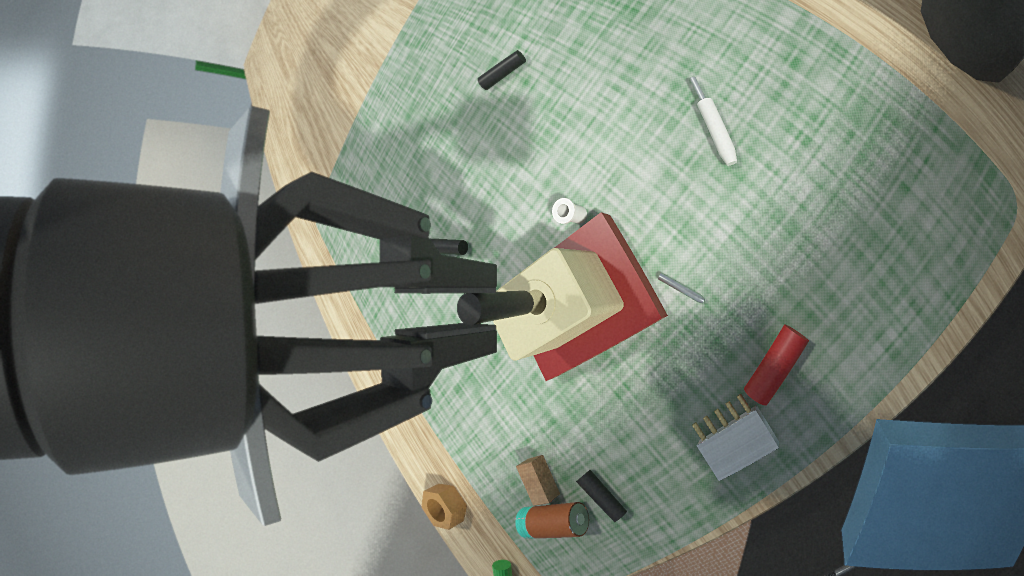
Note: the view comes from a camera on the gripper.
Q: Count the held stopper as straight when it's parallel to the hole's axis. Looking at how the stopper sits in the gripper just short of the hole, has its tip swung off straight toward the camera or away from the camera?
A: Its tip has swung 2° away from the camera.
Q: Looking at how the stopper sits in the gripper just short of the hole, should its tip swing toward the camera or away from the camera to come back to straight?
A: Its tip should swing 2° toward the camera.
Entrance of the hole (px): [535, 302]
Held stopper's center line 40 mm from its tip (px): [468, 309]
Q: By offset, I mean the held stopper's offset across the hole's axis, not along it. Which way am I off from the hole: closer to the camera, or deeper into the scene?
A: Closer to the camera.
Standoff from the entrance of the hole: 16.3 mm
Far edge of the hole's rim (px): [525, 303]
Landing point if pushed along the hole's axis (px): [542, 300]
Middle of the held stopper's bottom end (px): [523, 302]
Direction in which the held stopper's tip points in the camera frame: [0.58, -0.04, 0.82]
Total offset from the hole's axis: 4.1 mm
